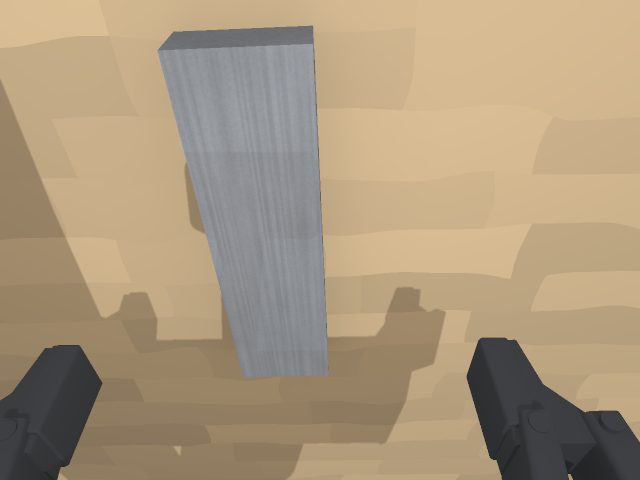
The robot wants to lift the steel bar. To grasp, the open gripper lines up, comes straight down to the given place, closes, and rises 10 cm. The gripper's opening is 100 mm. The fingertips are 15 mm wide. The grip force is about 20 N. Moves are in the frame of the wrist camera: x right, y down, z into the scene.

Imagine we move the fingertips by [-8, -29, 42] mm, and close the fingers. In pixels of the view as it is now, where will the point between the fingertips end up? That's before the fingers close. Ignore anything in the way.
[269, 248]

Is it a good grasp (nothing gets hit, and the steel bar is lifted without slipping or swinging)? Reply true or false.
true
